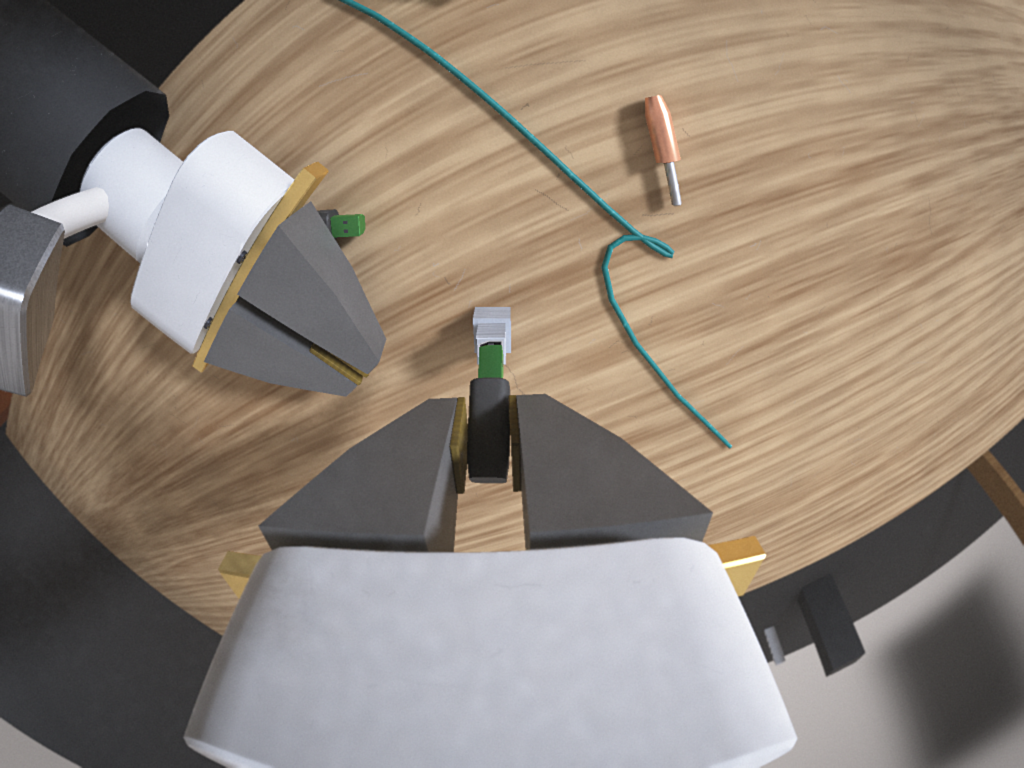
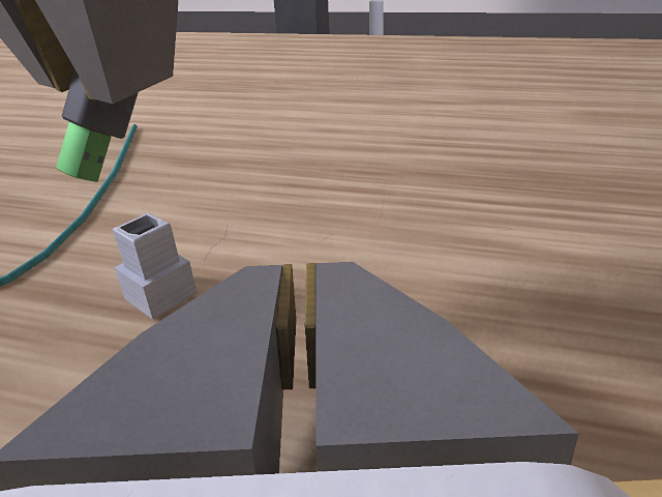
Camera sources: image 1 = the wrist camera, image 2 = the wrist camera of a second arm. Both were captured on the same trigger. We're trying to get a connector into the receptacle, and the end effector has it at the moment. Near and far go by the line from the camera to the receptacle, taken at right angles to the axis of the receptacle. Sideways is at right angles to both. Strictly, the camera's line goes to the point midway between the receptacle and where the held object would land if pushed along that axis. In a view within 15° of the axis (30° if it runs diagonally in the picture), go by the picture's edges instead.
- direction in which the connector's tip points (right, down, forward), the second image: [-0.34, 0.93, 0.12]
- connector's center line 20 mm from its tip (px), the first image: (489, 409)
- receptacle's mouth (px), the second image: (141, 225)
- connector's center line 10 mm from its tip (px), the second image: (90, 136)
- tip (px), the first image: (491, 350)
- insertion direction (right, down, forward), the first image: [0.00, -0.55, 0.83]
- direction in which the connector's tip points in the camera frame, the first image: [0.01, -0.92, 0.38]
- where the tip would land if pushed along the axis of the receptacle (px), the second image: (101, 241)
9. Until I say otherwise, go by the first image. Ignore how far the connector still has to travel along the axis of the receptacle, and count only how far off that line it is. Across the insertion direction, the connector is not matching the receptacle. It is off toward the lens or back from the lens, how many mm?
Toward the lens, 11 mm.
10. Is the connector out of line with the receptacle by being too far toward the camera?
Yes
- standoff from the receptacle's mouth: 19 mm
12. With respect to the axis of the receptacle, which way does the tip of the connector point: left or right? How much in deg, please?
3 degrees left
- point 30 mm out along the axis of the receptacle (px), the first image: (487, 398)
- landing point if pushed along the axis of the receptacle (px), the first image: (493, 324)
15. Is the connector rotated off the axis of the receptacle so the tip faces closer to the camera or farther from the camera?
closer
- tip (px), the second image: (79, 176)
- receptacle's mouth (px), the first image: (490, 351)
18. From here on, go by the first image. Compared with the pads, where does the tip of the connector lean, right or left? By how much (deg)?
3 degrees right
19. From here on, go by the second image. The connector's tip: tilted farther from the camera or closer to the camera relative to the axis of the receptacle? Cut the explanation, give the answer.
closer
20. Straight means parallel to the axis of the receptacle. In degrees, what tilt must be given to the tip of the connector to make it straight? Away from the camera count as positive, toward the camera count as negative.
+14°
